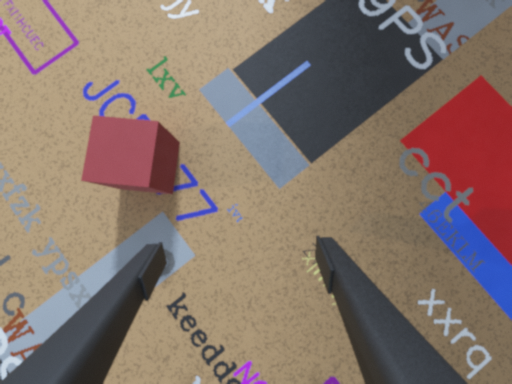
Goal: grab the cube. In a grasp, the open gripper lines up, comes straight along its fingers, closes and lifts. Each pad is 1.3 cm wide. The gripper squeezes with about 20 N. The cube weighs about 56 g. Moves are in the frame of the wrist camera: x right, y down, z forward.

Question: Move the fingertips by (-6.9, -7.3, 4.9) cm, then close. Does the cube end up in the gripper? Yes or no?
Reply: Yes
